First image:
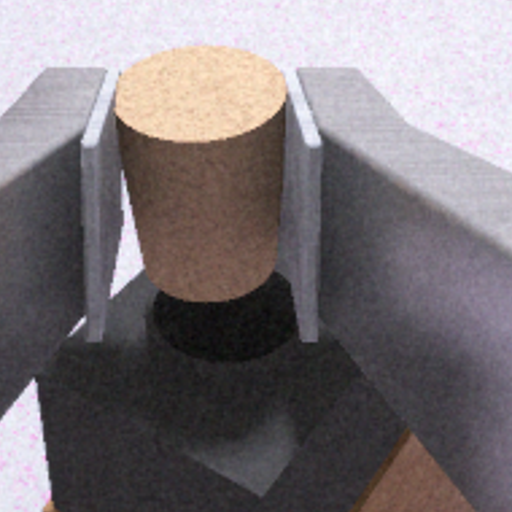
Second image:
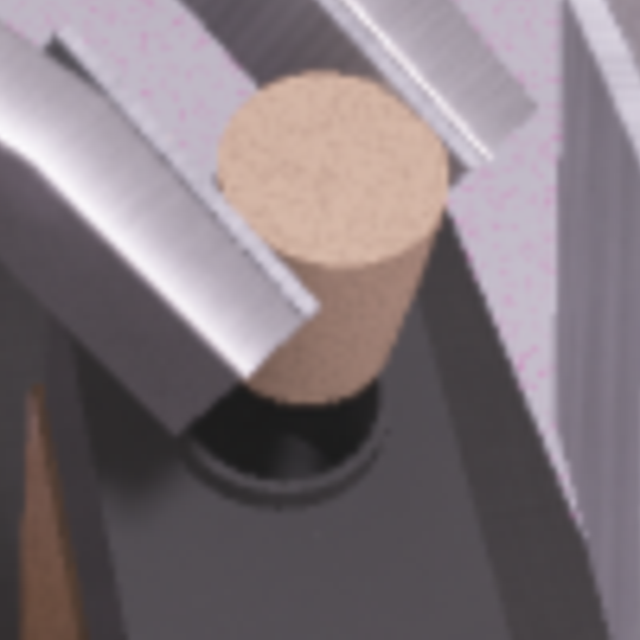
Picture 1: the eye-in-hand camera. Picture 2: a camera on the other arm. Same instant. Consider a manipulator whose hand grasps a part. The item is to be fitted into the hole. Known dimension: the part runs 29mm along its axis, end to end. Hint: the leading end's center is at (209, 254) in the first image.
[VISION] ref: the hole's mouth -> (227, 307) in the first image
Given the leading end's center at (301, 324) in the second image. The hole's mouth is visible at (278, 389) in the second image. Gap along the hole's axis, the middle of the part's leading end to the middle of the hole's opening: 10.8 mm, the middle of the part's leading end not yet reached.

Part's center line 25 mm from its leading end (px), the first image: (200, 114)
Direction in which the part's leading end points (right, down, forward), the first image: [0.05, 0.85, 0.52]
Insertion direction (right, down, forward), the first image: [0.02, 0.86, 0.51]
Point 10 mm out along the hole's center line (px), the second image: (287, 342)
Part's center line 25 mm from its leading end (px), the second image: (329, 189)
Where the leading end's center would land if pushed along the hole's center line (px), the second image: (291, 374)
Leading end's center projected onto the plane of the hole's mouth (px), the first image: (211, 309)
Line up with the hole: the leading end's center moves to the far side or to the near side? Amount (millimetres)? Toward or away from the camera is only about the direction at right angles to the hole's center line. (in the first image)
Far side, 0.3 mm
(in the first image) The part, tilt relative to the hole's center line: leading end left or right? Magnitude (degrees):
Right, 2 degrees
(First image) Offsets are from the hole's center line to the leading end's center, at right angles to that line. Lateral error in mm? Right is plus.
-2.4 mm
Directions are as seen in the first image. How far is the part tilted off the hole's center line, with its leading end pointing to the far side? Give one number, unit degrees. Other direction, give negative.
1
